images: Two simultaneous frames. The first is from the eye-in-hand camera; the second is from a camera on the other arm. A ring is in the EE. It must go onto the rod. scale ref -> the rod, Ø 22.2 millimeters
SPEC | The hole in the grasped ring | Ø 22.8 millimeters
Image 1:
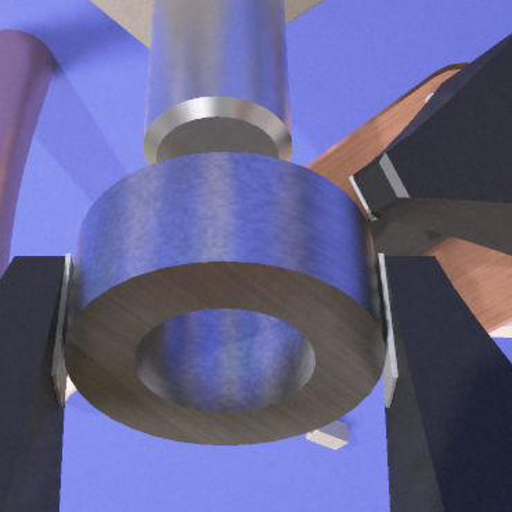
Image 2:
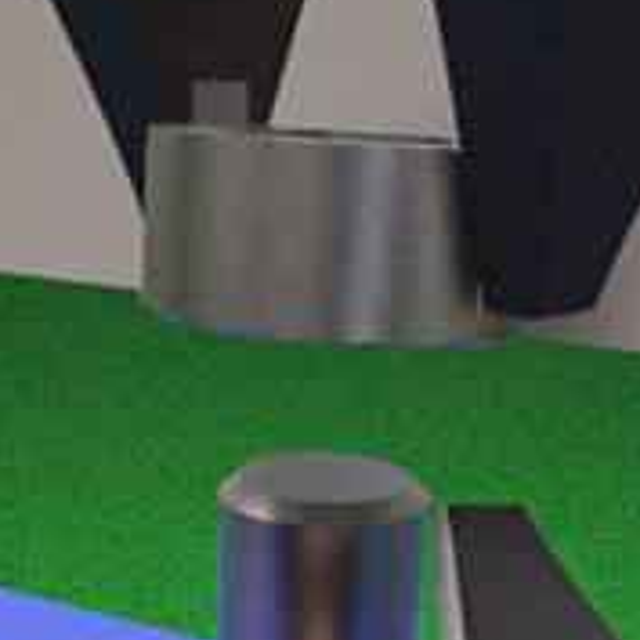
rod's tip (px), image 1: [217, 160]
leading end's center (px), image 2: [337, 312]
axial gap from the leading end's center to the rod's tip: 17.7 mm
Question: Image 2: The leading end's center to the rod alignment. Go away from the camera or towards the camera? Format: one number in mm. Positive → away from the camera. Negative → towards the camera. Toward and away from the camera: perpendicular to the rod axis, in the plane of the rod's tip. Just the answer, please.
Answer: 0.7
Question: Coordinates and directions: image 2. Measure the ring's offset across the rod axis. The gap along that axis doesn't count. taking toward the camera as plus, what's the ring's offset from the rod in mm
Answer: +0.7 mm
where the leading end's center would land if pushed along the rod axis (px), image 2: [331, 478]
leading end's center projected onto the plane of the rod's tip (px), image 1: [225, 159]
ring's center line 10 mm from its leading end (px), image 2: [344, 213]
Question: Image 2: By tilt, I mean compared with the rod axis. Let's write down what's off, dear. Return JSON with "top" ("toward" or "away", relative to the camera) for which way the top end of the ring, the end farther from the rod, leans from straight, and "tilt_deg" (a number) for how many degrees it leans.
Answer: {"top": "away", "tilt_deg": 2}
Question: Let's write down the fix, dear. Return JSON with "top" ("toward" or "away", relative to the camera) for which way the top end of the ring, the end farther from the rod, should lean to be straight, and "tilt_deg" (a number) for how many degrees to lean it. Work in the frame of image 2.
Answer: {"top": "toward", "tilt_deg": 2}
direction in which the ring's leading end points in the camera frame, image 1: [0.00, -0.73, 0.68]
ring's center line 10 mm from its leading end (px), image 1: [224, 314]
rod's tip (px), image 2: [324, 475]
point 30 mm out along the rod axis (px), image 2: [334, 190]
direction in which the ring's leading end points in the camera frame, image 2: [-0.05, 0.97, 0.23]
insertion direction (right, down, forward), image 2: [-0.02, 0.97, 0.26]
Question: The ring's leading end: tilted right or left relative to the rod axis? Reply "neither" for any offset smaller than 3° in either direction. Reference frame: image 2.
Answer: neither
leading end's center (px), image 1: [225, 255]
